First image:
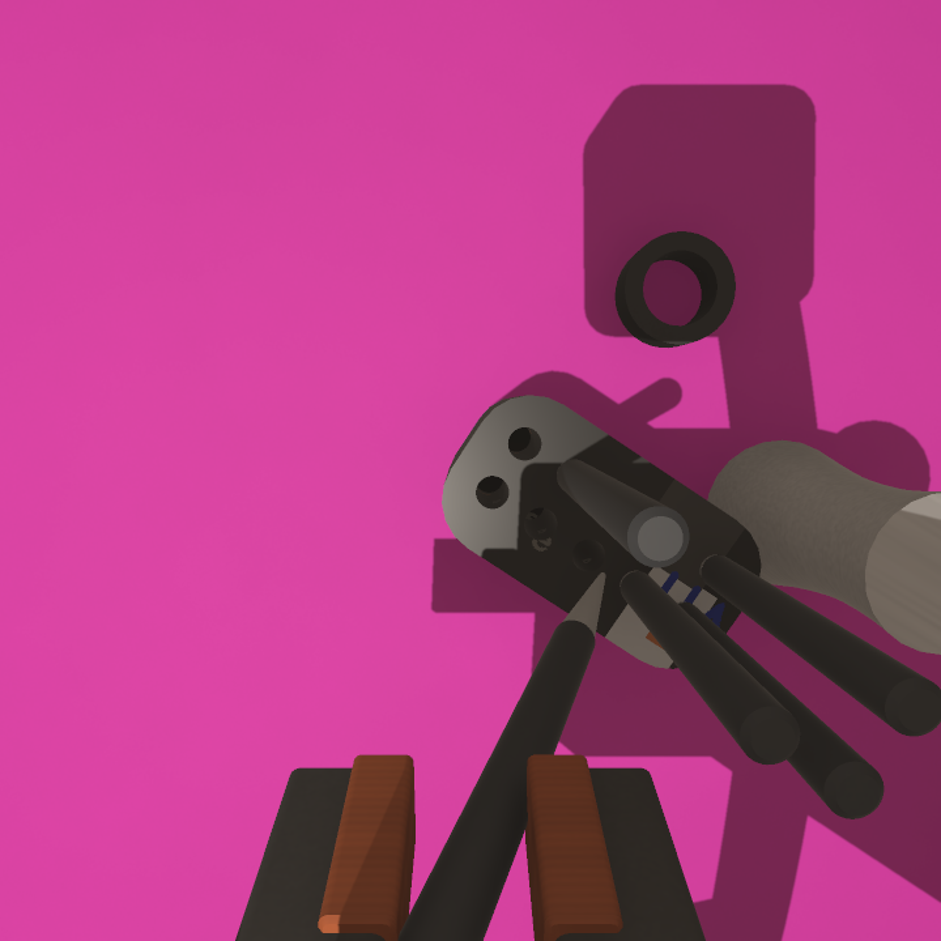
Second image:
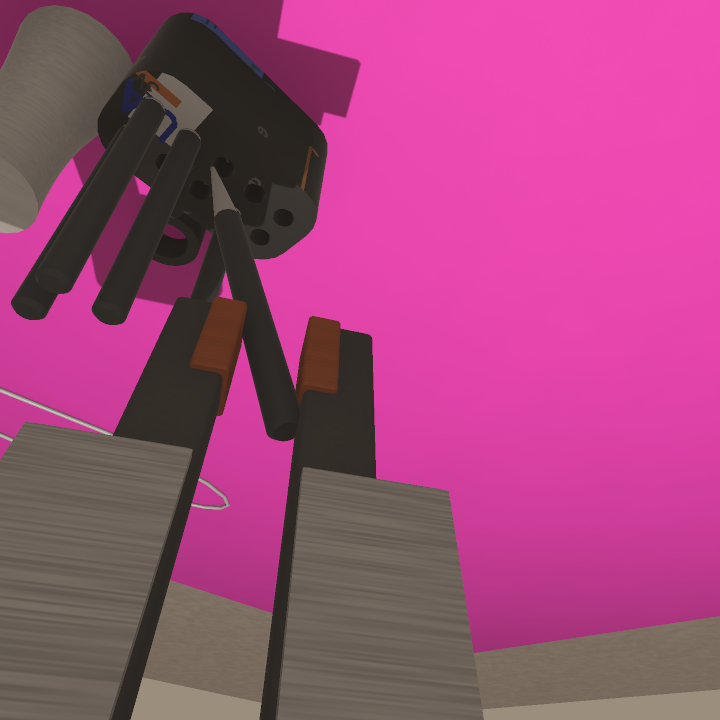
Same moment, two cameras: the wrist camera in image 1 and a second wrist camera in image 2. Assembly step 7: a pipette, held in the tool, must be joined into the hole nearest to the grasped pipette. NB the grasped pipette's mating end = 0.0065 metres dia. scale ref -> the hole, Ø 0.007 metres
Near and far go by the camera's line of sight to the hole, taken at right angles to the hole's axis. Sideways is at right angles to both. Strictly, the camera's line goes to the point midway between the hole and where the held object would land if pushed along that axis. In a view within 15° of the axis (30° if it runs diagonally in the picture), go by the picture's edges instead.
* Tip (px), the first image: (602, 575)
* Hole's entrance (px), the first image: (588, 555)
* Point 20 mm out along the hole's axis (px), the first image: (605, 577)
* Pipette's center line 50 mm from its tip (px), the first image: (546, 702)
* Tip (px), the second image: (212, 168)
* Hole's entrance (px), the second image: (223, 167)
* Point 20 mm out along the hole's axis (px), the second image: (208, 206)
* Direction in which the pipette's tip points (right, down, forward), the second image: [-0.30, -0.69, 0.66]
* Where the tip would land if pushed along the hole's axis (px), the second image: (216, 157)
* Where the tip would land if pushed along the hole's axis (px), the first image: (597, 569)
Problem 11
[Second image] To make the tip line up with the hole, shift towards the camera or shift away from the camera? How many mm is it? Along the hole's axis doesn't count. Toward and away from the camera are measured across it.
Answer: Away, 2 mm
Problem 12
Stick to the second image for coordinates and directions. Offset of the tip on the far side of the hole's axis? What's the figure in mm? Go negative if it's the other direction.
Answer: -2
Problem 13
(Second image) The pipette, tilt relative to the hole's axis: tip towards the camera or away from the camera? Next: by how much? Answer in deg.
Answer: Away, 14°
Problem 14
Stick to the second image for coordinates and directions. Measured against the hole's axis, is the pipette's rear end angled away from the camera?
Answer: No
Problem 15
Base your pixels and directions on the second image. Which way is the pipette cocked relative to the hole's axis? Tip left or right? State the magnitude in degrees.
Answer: Left, 16°
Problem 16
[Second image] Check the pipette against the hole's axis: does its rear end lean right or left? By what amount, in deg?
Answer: Right, 16°
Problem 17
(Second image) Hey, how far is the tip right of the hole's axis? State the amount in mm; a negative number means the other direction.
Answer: -3
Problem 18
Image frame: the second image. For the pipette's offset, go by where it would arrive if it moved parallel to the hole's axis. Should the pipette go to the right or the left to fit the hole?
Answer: It should go to the right.
